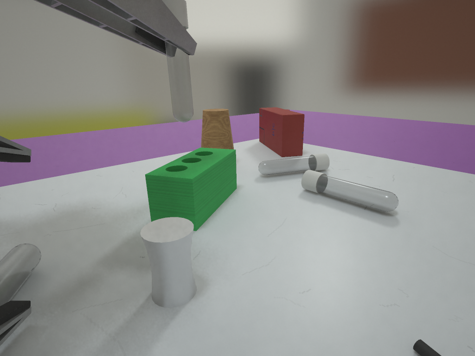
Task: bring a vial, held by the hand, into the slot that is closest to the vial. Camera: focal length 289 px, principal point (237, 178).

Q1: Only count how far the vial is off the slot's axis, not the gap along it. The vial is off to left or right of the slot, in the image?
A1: Left

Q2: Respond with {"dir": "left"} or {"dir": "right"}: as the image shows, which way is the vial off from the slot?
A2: {"dir": "left"}

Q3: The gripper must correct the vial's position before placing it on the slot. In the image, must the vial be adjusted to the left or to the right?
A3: To the right
